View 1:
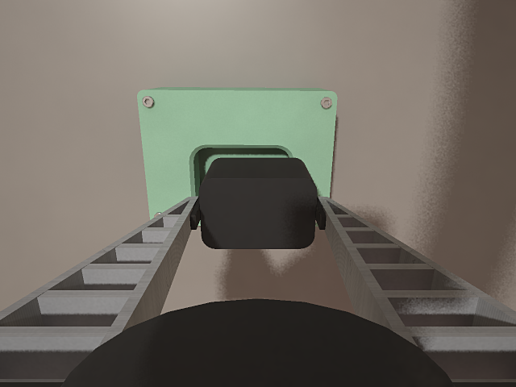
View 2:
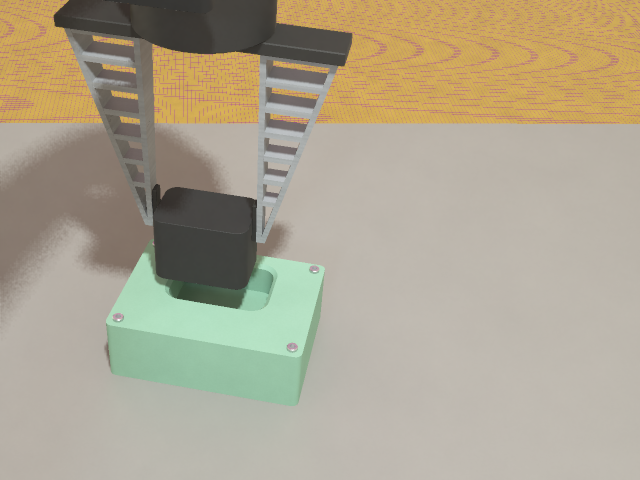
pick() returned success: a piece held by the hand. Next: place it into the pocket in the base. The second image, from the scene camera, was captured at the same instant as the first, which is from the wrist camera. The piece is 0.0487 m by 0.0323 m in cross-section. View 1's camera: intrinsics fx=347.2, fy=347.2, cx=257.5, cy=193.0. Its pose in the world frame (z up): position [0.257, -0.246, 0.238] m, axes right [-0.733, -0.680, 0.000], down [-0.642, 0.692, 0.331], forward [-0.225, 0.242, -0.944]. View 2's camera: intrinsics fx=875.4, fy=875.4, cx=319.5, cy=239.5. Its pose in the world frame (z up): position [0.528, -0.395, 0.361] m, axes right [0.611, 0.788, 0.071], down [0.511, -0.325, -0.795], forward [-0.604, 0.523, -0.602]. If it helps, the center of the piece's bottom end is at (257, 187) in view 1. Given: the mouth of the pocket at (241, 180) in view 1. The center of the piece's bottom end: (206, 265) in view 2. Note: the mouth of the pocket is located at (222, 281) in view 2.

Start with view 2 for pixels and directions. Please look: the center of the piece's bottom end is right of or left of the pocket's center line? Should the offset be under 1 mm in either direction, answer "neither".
left
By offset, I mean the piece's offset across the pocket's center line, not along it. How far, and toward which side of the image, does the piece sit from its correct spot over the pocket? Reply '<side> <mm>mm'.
left 7.9mm
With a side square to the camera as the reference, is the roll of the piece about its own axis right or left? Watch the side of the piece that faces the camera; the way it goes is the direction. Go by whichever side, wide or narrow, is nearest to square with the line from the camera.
left
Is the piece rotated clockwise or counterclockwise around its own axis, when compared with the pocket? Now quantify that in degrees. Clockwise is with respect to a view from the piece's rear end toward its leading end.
counterclockwise, 0.3°
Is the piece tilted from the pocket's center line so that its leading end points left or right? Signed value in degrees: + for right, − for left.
0.2
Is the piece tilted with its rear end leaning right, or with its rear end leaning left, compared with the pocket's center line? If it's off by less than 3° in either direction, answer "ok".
ok
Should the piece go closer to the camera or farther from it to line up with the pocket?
Closer
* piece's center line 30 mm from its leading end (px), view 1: (258, 209)
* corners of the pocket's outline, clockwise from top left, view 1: (192, 148), (291, 148), (288, 211), (195, 210)
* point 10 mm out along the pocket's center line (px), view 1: (241, 186)
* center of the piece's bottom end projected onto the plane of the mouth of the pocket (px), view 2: (207, 277)
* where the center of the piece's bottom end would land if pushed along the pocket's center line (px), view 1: (257, 183)
